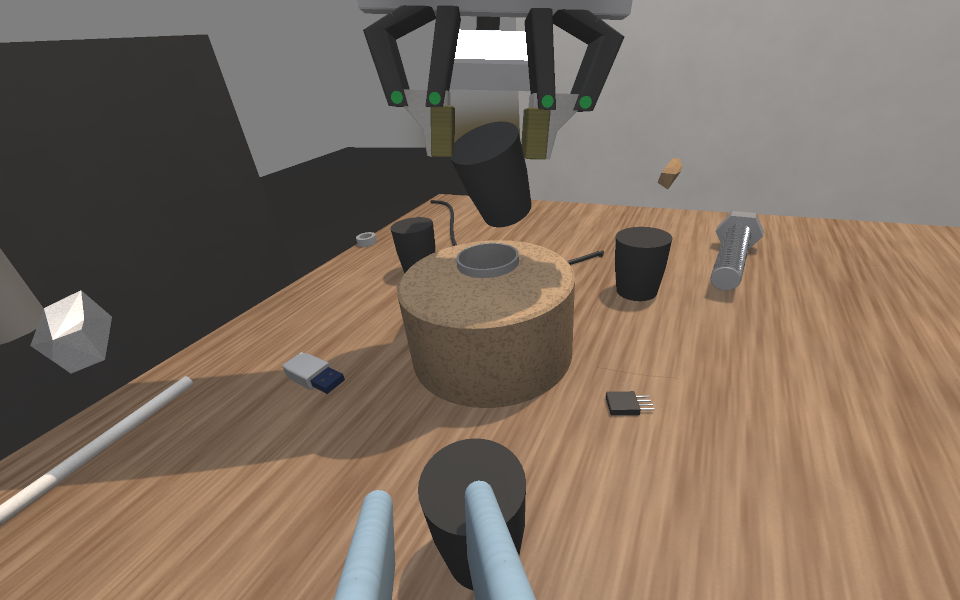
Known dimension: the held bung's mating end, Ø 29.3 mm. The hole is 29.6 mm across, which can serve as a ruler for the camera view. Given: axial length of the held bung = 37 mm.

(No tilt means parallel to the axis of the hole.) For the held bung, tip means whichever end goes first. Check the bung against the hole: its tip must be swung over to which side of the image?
Left
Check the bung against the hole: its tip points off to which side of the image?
Right
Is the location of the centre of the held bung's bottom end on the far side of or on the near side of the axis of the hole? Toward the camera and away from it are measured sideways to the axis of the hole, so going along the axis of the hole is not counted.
Far side
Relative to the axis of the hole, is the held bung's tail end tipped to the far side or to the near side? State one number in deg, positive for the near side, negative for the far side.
17
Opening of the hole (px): (487, 255)
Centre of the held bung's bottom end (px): (507, 210)
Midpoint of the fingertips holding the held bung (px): (488, 155)
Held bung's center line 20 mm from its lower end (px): (495, 176)
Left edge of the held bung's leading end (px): (483, 217)
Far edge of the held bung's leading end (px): (504, 196)
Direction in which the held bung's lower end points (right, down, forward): [0.34, 0.62, 0.71]
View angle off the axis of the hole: 65°
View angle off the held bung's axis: 54°
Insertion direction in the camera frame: [0.10, 0.84, 0.53]
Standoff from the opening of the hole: 21.8 mm
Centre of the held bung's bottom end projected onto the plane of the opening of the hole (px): (509, 250)
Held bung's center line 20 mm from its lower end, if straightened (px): (504, 169)
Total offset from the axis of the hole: 12.0 mm
